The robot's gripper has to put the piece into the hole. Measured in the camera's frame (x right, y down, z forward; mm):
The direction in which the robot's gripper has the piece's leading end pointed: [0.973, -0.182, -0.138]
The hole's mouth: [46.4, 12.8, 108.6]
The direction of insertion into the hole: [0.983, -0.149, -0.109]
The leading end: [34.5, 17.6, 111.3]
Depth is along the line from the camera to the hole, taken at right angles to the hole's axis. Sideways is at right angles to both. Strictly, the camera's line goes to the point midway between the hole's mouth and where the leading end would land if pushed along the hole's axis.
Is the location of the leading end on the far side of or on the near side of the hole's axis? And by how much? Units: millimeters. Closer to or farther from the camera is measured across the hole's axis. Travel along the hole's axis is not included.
Far side, 2 mm
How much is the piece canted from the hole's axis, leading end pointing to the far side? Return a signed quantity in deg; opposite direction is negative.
-2
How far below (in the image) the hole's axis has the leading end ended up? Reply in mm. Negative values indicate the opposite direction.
+3
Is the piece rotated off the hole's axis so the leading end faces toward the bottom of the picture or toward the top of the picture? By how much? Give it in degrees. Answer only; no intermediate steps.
Up, 2 degrees
